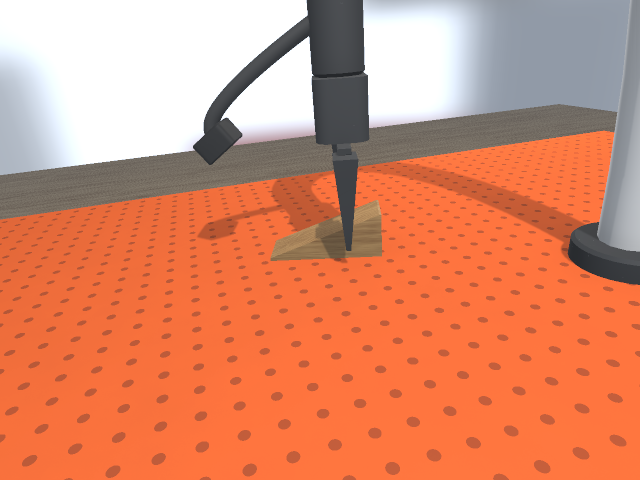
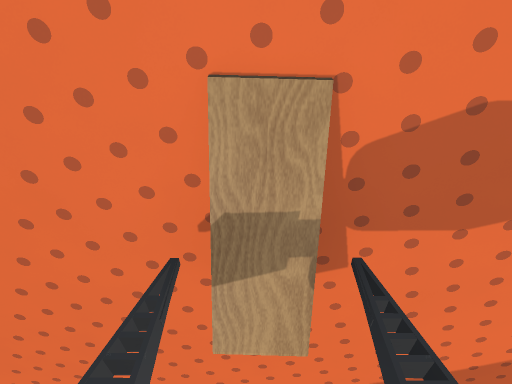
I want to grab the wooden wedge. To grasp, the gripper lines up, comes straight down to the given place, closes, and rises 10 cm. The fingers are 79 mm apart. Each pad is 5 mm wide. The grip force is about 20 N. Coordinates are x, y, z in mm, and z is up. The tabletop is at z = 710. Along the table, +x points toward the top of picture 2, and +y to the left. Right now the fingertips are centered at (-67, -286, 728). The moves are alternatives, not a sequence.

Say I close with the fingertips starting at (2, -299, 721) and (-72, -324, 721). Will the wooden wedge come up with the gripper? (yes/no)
no

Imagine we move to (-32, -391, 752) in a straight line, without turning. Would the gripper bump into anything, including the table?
Yes

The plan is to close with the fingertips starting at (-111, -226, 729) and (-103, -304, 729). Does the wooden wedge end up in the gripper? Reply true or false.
false

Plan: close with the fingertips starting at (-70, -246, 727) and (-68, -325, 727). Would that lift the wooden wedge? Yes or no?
Yes

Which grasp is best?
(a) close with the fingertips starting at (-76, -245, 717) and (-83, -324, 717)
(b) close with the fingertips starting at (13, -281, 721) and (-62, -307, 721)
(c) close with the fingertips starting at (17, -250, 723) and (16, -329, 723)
(a)

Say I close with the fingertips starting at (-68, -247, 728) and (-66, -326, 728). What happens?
It's held firmly, and lifts cleanly.
